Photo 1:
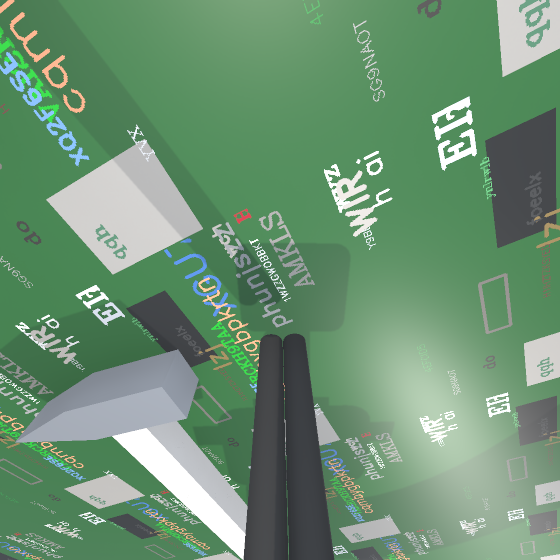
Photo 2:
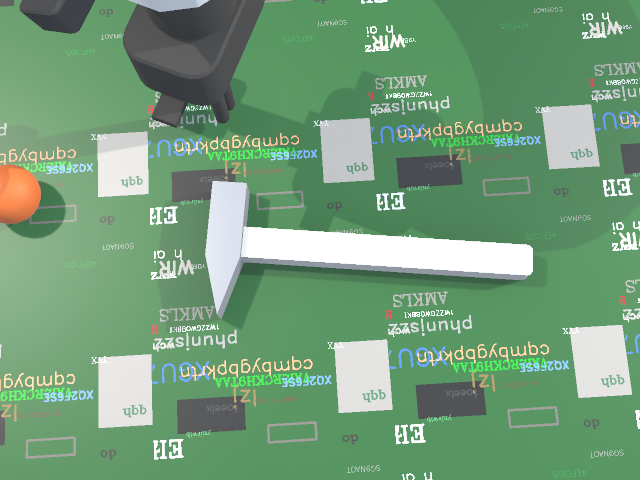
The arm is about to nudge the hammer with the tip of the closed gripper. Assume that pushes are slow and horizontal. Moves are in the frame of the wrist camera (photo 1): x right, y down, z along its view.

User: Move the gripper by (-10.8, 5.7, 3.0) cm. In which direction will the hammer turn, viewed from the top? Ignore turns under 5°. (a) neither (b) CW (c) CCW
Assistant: c
